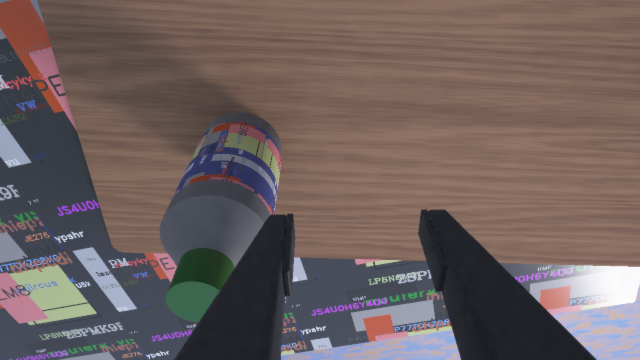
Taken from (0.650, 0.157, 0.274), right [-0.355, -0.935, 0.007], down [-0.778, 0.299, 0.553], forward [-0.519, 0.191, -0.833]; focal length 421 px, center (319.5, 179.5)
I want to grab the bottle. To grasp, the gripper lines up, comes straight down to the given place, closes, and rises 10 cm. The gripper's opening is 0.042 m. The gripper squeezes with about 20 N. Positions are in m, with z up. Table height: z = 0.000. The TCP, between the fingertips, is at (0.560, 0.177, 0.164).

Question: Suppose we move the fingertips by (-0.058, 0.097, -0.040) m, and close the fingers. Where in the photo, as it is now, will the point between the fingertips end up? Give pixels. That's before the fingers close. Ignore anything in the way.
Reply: (210, 305)

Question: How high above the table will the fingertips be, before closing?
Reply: 0.124 m

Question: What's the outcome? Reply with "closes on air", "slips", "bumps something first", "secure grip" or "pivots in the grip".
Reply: closes on air
